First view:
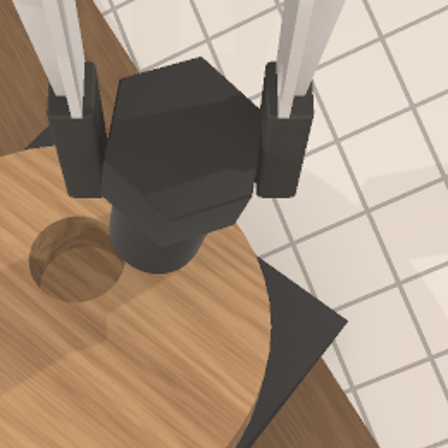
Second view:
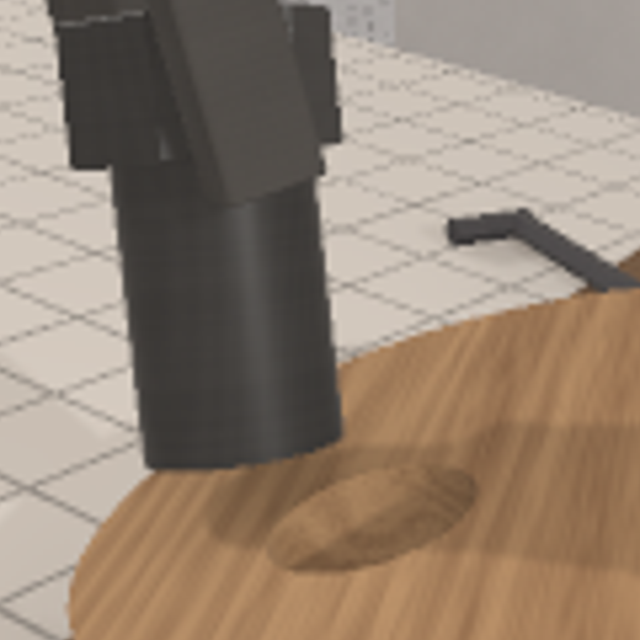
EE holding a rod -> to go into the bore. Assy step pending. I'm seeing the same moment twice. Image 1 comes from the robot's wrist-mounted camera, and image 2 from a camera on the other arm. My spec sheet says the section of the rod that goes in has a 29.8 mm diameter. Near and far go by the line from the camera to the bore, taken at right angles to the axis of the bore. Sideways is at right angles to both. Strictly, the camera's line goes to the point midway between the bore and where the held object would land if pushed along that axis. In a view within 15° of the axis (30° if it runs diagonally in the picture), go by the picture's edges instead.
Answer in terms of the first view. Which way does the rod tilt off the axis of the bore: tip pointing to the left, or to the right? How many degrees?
6° left
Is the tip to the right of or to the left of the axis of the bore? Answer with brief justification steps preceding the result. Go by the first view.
Tip at [156, 227], bore at [77, 258]
Gap along the axis ≈ 7.2 mm
Pushed straight in, it lands at [157, 239]
Its miss has a component of 82.6 px to the right
Scale that way ≈ 3.09 px/mm
Offset = 82.6 / 3.09 = 26.7 mm
Final answer: right
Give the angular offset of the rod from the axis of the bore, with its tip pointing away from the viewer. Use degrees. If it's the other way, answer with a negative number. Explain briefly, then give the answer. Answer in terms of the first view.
Tip at [156, 227]
50 mm back along its center line: [177, 166]
If it were straight, that would be at [148, 124]
The difference has a component of 41.2 px toward the viewer
At about 3.37 px/mm, that's 41.2 / 3.37 = 12.2 mm
Its tail end leans asin(12.2 / 50) = 14° that way, so its tip points away from the viewer
Final answer: +14
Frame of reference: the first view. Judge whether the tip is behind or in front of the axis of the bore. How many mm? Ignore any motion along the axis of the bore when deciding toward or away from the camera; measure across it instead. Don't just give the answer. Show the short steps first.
The first view: tip at [156, 227], bore at [77, 258]
The second view: tip at [245, 449], bore at [372, 516]
Let g be the gap along the axis, d the offset away from the first view's camera, and s the offset to the right in the first view
s ≈ 26.7 mm
In the first view it looks 2.9 mm out along the axis: 0.49 g + 0.86 d - 0.09 s = 2.9
In the second view it looks 15.8 mm out along the axis: 0.91 g - 0.21 d + 0.36 s = 15.8
Solving: g = 7.3 mm, d = 2.0 mm
Final answer: 2.0 mm behind
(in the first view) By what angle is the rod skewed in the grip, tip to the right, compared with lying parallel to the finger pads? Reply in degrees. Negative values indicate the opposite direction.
-8
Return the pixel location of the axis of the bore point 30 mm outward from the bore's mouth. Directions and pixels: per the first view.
[62, 207]
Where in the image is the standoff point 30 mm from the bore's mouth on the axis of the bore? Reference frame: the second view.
[319, 330]
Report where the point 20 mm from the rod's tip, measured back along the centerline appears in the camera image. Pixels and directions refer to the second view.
[231, 320]
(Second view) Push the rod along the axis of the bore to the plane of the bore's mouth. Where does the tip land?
[258, 490]
